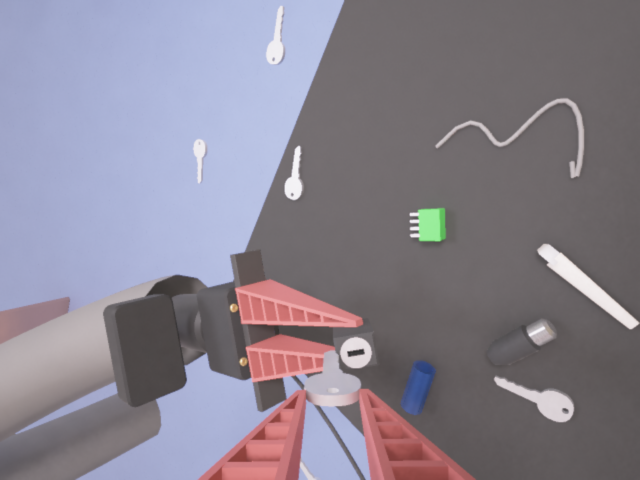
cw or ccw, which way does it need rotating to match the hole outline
ccw
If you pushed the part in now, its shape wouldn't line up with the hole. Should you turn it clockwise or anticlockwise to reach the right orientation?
Turn it anticlockwise.
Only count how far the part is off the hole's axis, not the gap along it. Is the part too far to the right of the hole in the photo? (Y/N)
N
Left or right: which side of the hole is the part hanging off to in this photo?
left
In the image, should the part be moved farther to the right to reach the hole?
Yes
